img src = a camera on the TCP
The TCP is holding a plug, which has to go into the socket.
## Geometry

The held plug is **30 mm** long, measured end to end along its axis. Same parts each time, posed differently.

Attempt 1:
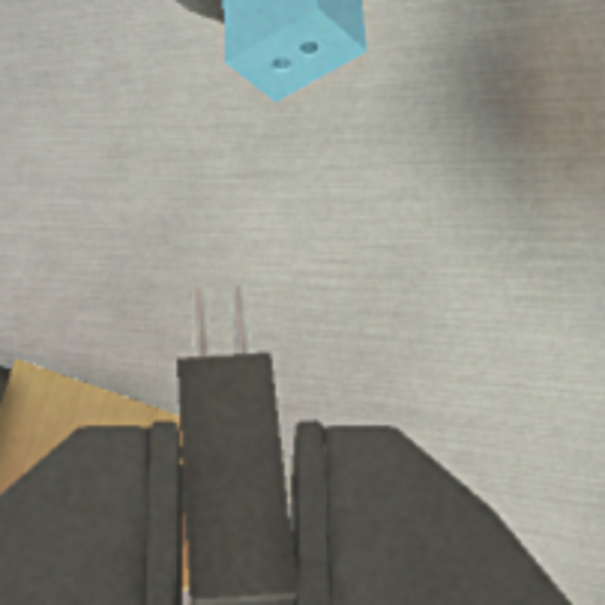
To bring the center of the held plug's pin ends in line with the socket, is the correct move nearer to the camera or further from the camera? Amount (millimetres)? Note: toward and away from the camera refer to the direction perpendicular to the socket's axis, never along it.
Nearer, 2 mm

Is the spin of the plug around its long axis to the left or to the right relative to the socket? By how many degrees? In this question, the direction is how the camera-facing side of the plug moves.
Right, 40 degrees

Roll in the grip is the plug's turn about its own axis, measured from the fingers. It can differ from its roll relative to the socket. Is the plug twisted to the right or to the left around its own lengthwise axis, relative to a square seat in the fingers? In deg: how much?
0 degrees
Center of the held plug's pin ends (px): (217,291)
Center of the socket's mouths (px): (295,57)
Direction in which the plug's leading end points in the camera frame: [-0.06, -0.77, 0.64]

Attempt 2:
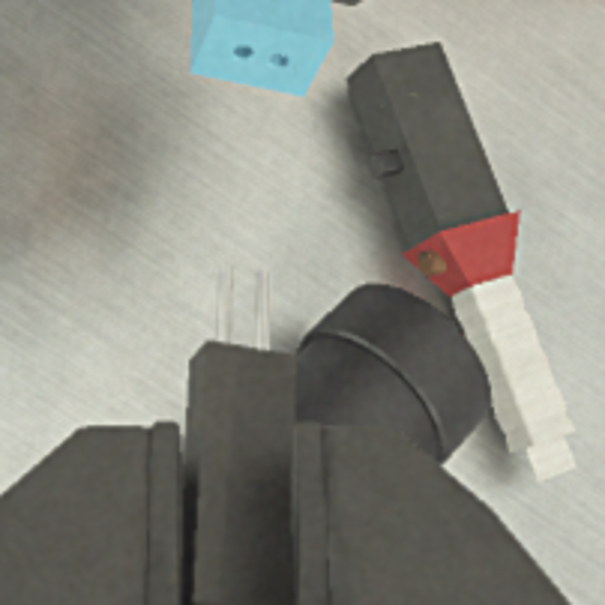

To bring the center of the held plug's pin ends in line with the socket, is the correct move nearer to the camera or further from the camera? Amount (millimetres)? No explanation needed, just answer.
Nearer, 5 mm

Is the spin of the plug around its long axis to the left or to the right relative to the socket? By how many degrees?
Right, 2 degrees

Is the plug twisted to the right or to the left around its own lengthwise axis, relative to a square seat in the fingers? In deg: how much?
Right, 20 degrees
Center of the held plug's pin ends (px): (244,270)
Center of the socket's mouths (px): (260,57)
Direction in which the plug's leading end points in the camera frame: [0.04, -0.87, 0.50]

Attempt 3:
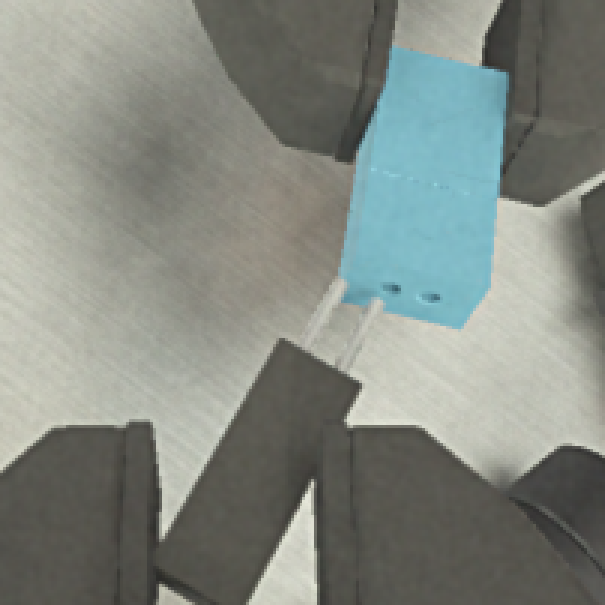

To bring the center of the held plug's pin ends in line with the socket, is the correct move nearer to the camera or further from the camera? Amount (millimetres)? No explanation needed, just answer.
Further, 1 mm

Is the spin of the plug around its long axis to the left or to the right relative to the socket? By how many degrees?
Right, 1 degree

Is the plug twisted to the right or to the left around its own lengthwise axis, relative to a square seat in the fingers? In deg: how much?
Right, 8 degrees
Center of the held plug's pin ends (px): (360,291)
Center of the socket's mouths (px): (410,294)
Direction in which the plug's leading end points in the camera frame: [0.49, -0.77, 0.41]

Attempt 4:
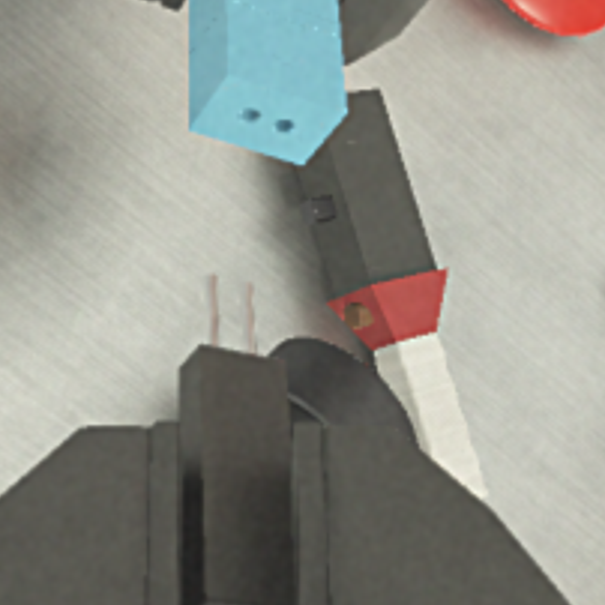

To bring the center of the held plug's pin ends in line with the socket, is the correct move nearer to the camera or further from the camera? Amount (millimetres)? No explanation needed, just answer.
Nearer, 9 mm

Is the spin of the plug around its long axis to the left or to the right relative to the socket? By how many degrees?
Left, 1 degree

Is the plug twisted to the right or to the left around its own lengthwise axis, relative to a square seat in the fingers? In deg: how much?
Right, 25 degrees
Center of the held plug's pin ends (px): (228,281)
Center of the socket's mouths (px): (266,122)
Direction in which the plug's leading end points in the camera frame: [-0.03, -0.82, 0.58]

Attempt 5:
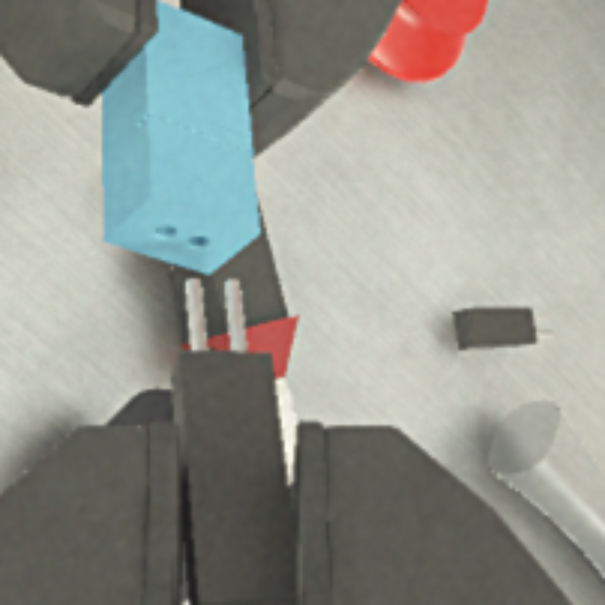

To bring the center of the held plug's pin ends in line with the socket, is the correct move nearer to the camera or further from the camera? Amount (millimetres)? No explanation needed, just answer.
Nearer, 1 mm

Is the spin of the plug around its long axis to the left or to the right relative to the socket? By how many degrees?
Left, 25 degrees

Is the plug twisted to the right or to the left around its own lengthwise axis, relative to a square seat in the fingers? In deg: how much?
Right, 11 degrees
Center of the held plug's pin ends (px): (212,283)
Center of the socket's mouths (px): (181,237)
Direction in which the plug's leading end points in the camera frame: [-0.08, -0.81, 0.58]

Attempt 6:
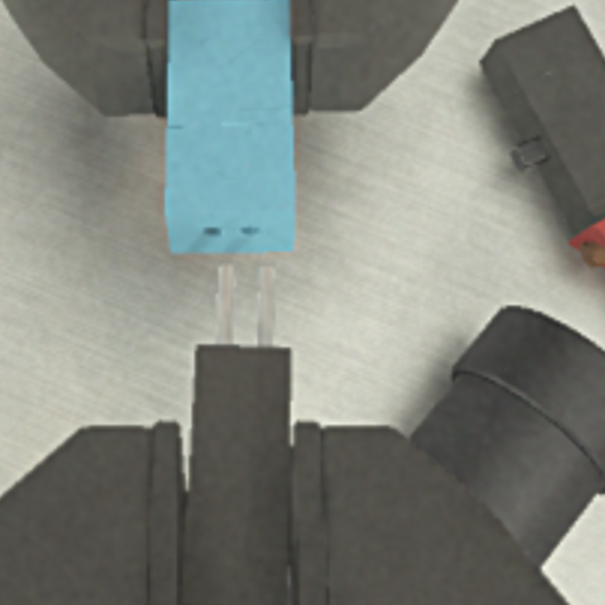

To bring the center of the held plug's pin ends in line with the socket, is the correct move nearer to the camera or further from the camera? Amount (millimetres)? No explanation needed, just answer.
Further, 3 mm

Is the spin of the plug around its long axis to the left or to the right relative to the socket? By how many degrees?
Right, 1 degree

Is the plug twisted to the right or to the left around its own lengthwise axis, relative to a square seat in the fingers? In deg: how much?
0 degrees
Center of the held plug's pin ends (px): (247,268)
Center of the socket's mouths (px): (231,232)
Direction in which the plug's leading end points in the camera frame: [0.05, -0.88, 0.48]

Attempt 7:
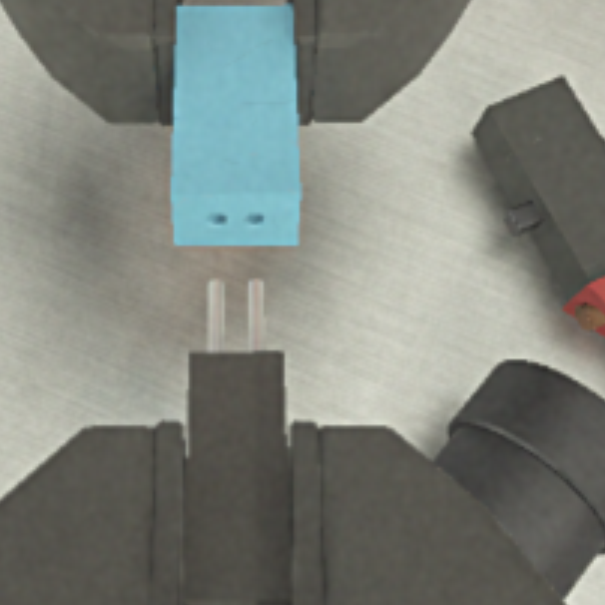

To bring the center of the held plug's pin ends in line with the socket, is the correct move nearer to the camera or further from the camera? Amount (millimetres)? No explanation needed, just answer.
0 mm

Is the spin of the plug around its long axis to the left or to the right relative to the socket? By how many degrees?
0 degrees

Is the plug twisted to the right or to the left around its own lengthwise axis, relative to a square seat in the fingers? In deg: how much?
0 degrees
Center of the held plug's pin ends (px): (236,283)
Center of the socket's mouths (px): (235,220)
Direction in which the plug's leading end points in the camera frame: [0.01, -0.81, 0.59]

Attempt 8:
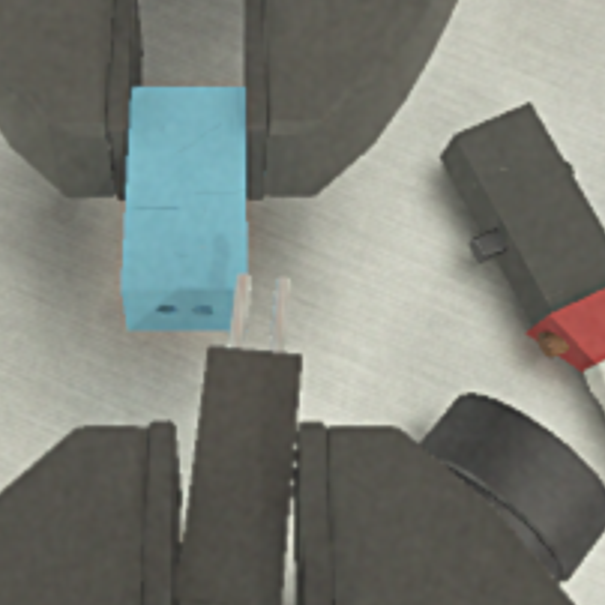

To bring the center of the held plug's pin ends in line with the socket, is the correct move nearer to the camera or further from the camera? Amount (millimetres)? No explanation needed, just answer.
Further, 9 mm

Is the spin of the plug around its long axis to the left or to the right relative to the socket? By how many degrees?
0 degrees

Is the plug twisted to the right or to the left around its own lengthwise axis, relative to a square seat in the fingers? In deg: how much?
0 degrees
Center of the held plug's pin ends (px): (264,279)
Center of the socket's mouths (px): (185,310)
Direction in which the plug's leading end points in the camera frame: [0.12, -0.83, 0.55]
